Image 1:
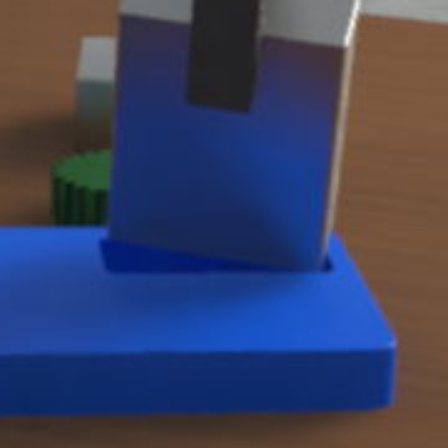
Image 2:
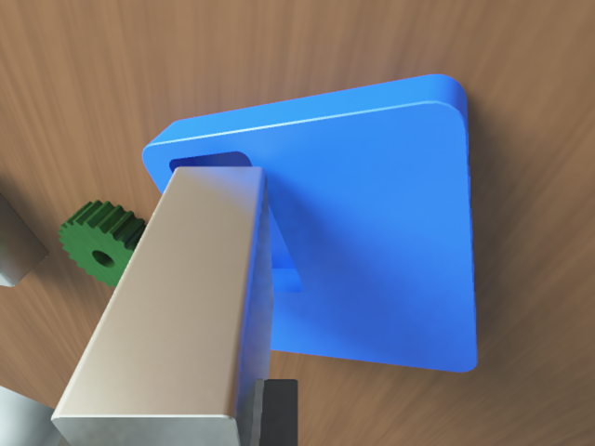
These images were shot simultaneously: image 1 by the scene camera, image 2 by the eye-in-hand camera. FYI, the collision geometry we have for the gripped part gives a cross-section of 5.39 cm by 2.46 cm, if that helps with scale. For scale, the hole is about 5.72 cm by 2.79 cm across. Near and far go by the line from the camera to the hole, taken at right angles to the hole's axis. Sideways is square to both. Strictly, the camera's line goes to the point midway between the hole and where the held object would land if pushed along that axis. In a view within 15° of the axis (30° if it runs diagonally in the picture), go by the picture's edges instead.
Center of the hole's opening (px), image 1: [214, 254]
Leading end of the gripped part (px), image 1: [221, 228]
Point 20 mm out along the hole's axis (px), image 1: [218, 178]
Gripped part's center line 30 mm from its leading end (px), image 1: [229, 129]
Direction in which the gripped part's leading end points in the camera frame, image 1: [-0.07, 0.80, 0.59]
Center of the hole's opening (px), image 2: [241, 232]
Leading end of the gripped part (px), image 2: [230, 243]
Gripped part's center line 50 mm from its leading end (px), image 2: [197, 402]
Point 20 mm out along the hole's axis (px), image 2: [213, 278]
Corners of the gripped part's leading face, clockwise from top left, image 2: [173, 166], [266, 166], [274, 302], [203, 302]
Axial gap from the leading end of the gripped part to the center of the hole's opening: 7 mm
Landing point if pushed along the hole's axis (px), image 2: [239, 229]
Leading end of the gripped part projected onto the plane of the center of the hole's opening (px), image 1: [220, 254]

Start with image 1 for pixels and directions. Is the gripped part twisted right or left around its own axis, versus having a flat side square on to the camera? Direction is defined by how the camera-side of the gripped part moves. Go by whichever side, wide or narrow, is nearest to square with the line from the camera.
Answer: Left

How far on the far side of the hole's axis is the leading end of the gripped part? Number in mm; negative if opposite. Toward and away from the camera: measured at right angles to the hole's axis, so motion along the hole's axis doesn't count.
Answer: 0

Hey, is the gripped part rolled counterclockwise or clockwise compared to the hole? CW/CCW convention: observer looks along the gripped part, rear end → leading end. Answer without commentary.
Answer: Clockwise

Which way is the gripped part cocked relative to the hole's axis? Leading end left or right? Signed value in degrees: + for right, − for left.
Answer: -2

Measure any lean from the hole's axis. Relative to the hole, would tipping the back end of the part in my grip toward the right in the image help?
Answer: No

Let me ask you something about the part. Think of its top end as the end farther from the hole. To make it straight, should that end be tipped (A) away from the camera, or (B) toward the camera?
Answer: A
